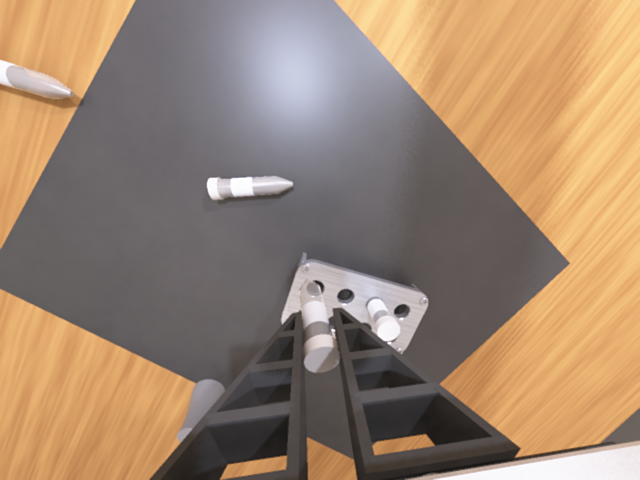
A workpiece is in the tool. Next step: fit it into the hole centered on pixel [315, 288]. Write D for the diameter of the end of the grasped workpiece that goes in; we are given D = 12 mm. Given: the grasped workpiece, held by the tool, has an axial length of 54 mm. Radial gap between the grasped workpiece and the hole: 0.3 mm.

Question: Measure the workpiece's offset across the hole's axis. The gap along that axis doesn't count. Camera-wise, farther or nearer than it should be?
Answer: Nearer
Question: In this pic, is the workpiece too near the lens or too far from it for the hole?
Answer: Too near
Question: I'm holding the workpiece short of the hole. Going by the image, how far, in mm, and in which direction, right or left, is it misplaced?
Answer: 5 mm, left
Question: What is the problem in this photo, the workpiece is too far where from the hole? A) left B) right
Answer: A
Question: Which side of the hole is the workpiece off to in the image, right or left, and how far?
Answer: Left, 5 mm
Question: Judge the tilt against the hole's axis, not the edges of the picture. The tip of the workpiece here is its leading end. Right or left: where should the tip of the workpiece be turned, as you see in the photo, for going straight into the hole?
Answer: right
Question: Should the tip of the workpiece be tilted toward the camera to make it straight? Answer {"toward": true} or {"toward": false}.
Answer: {"toward": false}
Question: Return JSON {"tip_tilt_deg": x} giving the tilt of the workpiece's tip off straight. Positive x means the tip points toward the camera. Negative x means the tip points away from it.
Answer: {"tip_tilt_deg": 9}
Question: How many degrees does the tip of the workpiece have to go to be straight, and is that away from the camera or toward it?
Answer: 9°, away from the camera
